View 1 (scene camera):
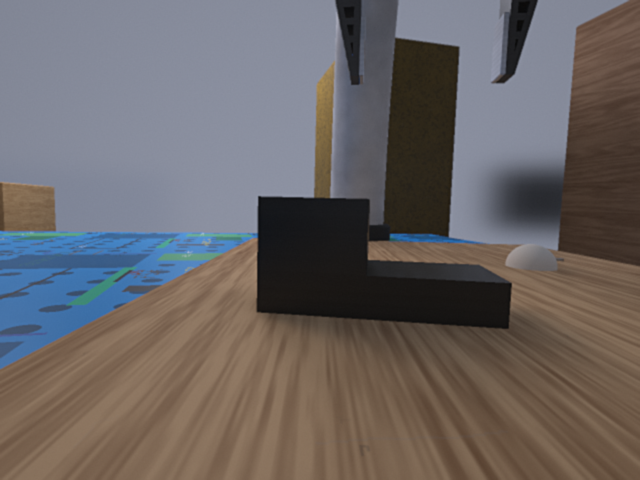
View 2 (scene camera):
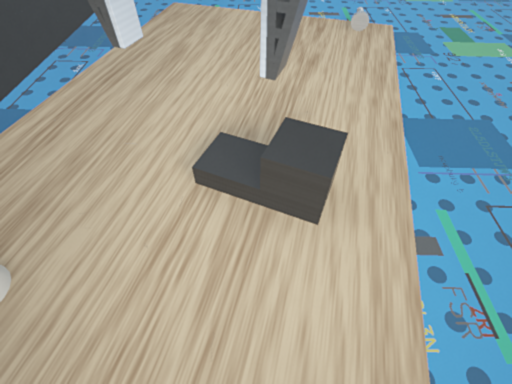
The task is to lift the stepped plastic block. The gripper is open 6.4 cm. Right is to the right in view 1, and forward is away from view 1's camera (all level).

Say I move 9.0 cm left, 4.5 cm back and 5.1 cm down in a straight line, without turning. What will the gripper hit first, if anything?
Nothing
